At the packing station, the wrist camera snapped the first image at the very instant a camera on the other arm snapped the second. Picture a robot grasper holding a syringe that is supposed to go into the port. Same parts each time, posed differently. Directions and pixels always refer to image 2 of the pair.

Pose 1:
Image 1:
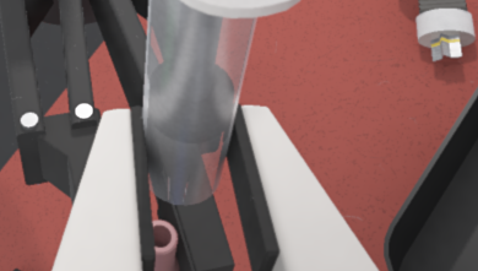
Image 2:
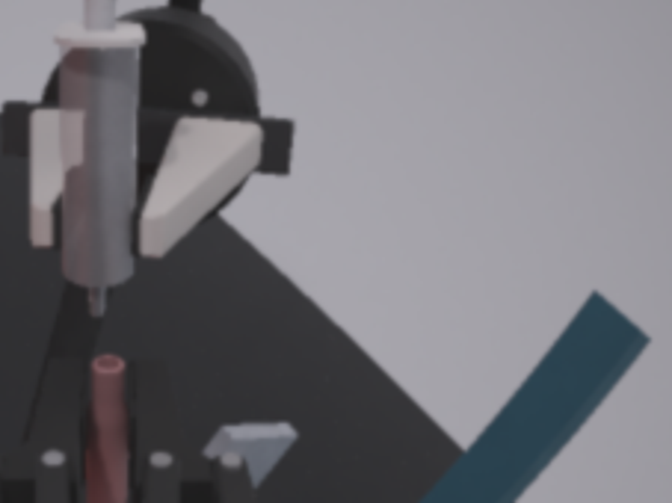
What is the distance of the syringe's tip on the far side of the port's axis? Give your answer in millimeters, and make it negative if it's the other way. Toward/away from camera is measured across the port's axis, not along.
0
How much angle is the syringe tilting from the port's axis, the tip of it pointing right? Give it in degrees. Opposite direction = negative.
0
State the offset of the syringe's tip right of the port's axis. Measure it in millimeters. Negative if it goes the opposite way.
-3
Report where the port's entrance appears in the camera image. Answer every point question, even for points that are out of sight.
(108, 363)

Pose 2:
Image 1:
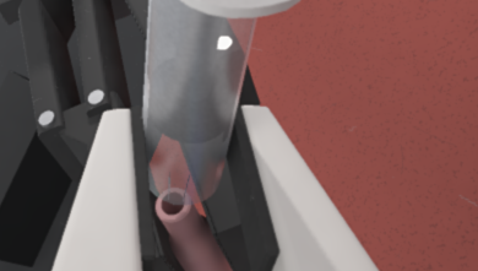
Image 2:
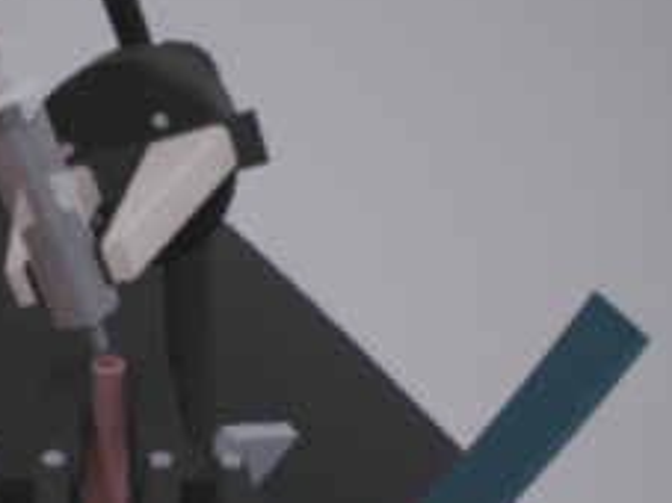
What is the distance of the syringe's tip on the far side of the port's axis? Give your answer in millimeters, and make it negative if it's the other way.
+1
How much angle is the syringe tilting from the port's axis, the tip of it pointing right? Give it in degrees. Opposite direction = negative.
+21
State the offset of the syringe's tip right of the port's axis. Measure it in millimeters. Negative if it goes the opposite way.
-2
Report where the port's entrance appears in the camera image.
(108, 363)

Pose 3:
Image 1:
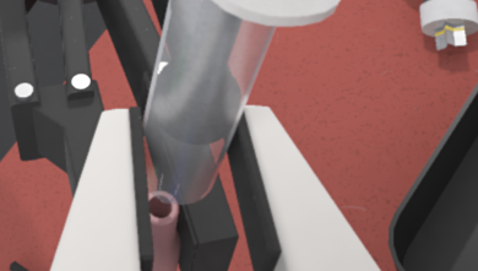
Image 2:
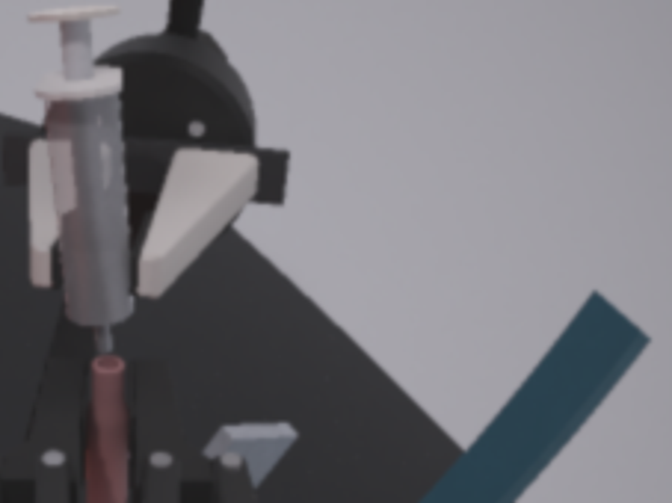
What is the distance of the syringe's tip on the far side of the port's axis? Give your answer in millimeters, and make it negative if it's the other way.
0
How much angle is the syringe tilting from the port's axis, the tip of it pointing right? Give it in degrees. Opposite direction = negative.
+5
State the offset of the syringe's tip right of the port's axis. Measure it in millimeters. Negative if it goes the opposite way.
-1
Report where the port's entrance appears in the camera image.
(108, 363)

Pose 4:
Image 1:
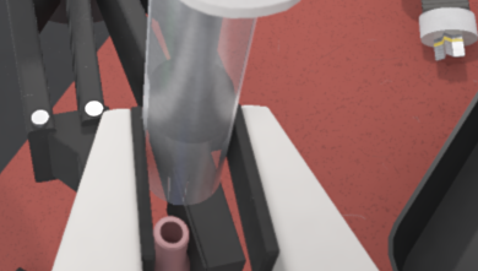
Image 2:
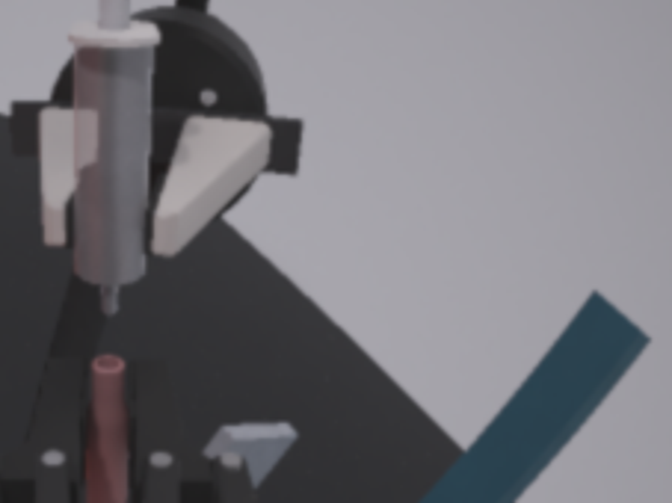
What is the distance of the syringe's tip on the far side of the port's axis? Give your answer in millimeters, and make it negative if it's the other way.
0
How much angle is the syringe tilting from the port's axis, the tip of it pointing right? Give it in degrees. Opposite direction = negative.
0
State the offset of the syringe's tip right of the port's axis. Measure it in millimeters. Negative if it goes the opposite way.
0
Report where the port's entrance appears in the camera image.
(108, 363)

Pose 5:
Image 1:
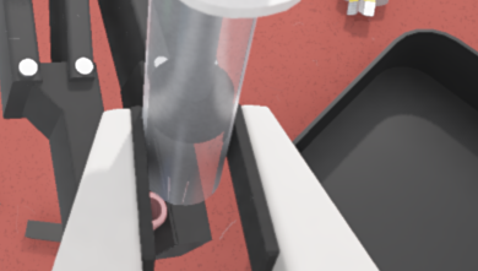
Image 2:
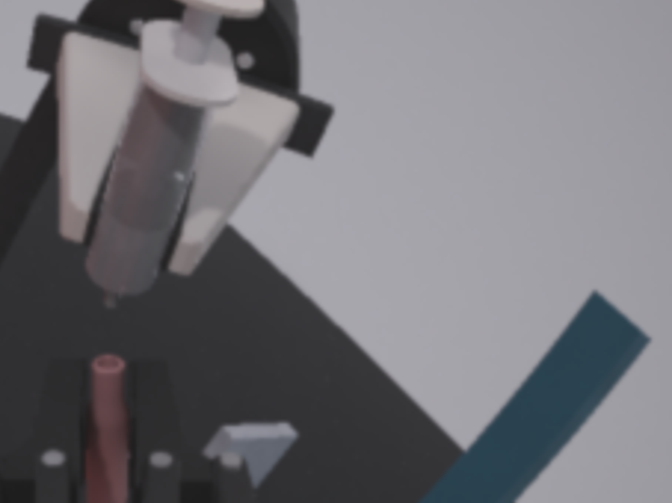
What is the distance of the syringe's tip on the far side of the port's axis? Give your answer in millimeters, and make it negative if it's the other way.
+2
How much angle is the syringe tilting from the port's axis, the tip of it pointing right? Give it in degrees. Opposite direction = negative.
-12
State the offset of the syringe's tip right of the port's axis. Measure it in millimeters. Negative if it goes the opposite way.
0
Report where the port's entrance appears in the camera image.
(108, 363)
